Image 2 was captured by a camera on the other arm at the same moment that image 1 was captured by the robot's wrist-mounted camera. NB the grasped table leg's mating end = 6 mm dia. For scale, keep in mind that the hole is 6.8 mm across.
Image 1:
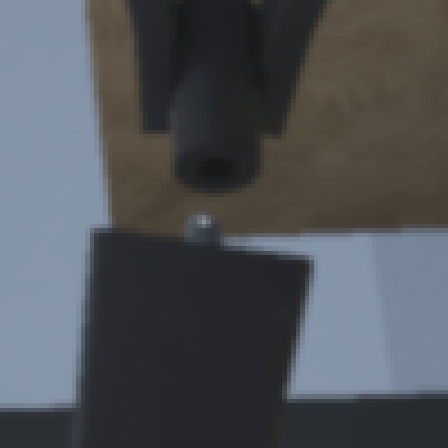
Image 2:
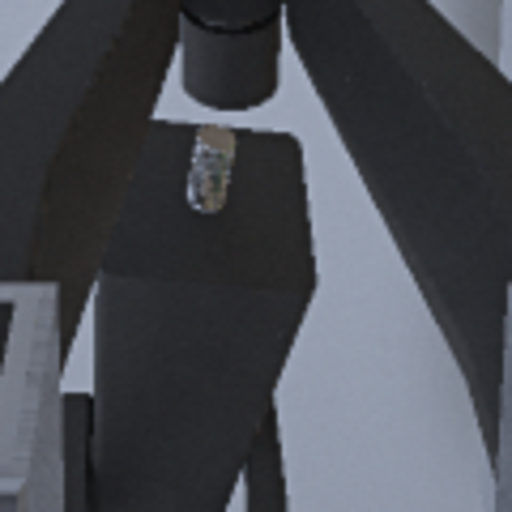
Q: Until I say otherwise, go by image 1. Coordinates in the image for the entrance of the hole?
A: (216, 169)
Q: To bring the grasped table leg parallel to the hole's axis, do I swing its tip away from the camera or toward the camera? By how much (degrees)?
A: Away, 1 degree
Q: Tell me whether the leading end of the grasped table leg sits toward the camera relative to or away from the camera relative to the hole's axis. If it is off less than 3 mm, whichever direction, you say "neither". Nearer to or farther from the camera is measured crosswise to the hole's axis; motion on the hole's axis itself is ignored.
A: neither
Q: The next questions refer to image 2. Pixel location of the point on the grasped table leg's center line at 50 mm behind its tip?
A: (175, 364)
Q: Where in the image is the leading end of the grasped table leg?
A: (216, 137)
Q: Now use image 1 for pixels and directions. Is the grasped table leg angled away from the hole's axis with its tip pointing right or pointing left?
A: Right
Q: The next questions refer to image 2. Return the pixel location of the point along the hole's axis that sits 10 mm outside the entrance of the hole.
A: (229, 134)
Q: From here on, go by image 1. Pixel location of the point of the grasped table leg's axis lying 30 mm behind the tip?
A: (179, 399)
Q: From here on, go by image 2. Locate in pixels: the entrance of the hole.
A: (230, 80)
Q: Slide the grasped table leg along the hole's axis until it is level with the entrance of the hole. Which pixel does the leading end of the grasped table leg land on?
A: (217, 80)
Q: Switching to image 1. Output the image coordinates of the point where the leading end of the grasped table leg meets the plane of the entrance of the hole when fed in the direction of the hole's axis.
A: (205, 169)
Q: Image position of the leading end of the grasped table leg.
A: (205, 225)
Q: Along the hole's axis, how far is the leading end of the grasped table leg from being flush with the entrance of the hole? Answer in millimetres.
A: 10.5 mm
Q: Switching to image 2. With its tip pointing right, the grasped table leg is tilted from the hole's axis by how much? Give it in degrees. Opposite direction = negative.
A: 8
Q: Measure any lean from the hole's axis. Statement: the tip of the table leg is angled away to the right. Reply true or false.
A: true
